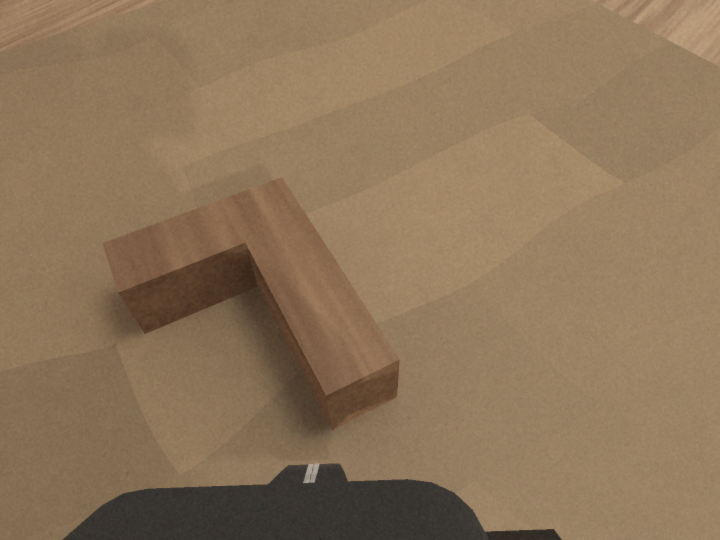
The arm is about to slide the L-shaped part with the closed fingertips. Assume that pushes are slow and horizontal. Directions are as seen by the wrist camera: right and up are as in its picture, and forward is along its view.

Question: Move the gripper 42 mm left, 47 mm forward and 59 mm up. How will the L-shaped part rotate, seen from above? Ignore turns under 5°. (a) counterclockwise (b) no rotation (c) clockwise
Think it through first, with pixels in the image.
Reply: The push goes from [314, 472] to [208, 260].
In the image, it goes mostly up.
The center of mass is at [263, 283]. Projected to the push's height, it's at [265, 291].
The push's line passes left of the center of mass.
Pushing up, left of the center of mass, turns it clockwise.
Answer: c
